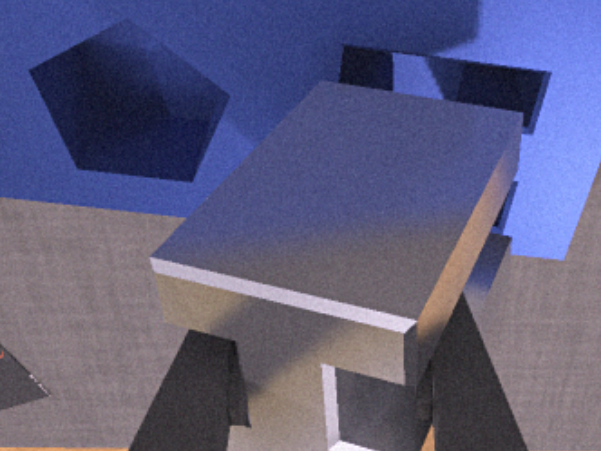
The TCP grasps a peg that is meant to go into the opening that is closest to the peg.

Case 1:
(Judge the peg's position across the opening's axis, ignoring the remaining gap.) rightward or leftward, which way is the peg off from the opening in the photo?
leftward
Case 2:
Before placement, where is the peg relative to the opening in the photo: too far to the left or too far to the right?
It's too far to the left.
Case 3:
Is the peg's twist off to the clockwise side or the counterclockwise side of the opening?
counterclockwise
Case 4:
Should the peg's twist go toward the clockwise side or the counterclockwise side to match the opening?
clockwise
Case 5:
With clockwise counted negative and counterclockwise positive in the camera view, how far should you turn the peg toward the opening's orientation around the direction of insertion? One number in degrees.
-10°
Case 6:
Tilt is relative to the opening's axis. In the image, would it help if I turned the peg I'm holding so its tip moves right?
No
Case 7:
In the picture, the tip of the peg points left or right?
right
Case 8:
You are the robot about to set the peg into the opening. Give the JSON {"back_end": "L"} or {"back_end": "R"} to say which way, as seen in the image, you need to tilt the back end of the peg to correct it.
{"back_end": "R"}
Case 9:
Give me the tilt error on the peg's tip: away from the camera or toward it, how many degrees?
Away from the camera, 5°
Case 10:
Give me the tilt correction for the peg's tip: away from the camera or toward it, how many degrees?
Toward the camera, 5°
